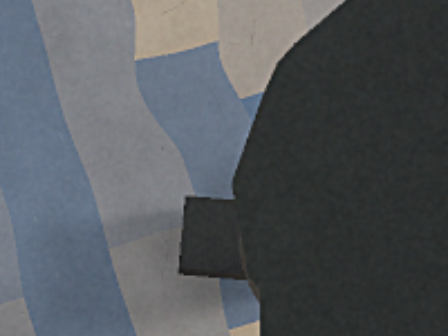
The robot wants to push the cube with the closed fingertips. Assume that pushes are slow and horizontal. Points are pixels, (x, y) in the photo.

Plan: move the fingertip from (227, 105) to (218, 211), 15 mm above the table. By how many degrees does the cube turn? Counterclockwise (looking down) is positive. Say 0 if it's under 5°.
0
